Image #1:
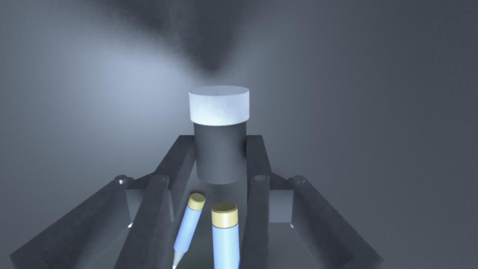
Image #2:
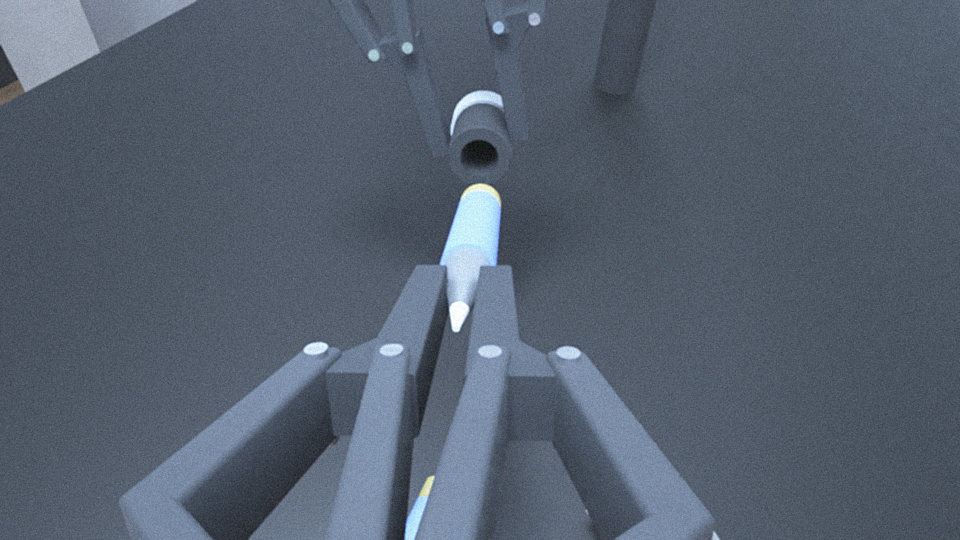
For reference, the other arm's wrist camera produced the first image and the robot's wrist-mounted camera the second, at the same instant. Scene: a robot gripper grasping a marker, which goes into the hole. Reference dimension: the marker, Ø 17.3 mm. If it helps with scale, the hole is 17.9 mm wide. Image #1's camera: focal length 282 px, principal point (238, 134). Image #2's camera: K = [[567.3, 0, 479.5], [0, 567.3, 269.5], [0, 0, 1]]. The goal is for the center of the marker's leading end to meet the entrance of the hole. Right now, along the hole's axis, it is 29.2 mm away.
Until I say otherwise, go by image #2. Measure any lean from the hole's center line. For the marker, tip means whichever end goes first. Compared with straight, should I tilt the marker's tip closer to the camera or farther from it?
Closer to the camera.
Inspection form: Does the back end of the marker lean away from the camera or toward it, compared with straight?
The back end leans 11° toward the camera.
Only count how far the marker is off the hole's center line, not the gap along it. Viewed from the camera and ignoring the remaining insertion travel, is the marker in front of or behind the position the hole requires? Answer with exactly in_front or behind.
behind
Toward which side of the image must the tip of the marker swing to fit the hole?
Left
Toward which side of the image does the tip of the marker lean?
Right
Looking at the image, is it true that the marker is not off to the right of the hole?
No
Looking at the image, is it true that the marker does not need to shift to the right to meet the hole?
Yes
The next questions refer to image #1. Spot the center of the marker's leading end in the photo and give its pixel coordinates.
(224, 206)
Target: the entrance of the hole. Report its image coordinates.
(221, 172)
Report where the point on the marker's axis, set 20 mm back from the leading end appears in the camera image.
(225, 235)
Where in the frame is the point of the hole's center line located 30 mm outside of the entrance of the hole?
(223, 215)
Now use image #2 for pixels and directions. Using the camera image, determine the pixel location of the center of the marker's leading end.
(480, 203)
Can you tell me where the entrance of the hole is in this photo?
(479, 157)
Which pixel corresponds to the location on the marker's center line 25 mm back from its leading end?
(477, 220)
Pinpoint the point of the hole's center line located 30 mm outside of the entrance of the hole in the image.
(476, 186)
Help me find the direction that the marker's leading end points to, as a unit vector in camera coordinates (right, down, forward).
[0.06, -0.38, 0.92]
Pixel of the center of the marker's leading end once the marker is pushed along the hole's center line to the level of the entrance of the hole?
(483, 174)
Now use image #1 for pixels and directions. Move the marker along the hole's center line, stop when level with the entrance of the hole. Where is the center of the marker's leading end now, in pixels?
(223, 166)
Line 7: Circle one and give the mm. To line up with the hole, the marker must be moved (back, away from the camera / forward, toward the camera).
Forward, toward the camera, 8.6 mm
